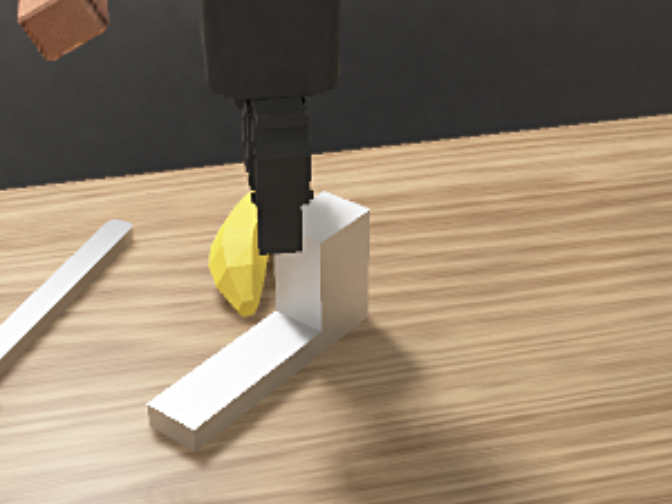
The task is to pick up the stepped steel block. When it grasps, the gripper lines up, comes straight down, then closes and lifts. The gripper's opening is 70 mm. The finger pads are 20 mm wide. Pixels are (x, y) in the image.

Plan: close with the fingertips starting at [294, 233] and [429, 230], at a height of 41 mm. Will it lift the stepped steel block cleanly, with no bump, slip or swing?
No.
